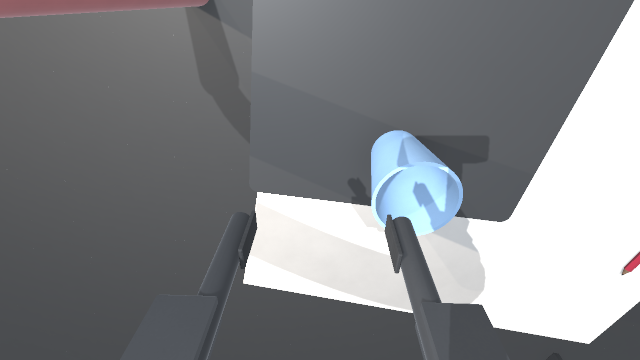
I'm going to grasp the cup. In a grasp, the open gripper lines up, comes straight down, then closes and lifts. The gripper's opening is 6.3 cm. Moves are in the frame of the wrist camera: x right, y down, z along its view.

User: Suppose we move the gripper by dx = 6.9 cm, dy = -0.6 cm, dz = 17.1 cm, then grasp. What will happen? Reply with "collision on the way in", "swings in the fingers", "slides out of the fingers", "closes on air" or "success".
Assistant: success
